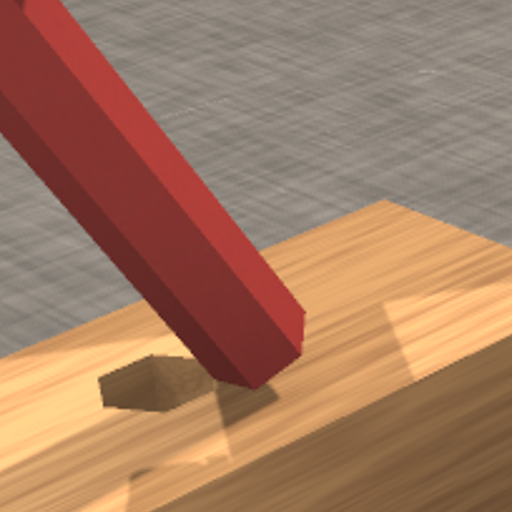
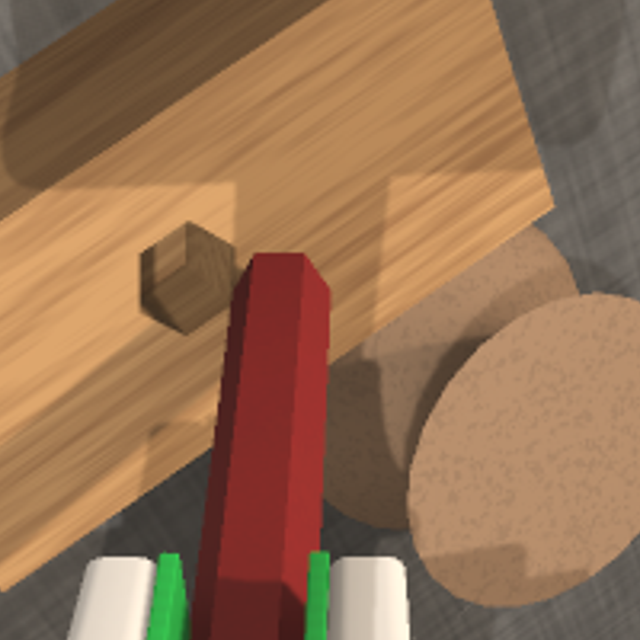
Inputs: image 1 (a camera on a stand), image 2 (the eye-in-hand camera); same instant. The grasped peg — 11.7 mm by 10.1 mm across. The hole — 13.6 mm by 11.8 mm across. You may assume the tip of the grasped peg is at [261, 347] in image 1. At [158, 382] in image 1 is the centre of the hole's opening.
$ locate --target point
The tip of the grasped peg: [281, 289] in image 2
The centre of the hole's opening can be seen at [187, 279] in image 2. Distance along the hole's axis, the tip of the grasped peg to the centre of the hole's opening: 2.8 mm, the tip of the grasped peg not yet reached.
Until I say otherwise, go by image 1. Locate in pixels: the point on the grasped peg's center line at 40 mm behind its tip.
[55, 97]
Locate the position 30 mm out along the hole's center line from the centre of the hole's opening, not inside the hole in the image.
[123, 114]
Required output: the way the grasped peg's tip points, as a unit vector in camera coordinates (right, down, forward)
[0.36, 0.62, 0.70]
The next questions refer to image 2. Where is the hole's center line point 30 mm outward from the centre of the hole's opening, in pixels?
[298, 373]
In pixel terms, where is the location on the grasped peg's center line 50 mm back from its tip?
[255, 595]
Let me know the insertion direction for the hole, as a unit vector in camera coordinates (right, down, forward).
[-0.44, -0.52, 0.73]
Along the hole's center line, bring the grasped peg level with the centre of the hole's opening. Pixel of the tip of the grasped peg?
[272, 282]
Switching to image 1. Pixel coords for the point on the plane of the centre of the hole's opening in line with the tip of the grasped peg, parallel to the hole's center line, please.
[264, 370]
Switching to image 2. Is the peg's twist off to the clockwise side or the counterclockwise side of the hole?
clockwise
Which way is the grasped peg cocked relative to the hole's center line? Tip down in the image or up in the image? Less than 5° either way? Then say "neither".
up
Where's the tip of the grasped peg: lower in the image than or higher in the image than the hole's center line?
lower
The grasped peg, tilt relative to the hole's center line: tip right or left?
right
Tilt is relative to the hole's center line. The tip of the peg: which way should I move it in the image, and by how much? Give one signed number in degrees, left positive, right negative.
27°
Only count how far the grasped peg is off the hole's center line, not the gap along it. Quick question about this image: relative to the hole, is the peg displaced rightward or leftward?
It's displaced rightward.
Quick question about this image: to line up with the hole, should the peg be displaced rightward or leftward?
It should be displaced leftward.
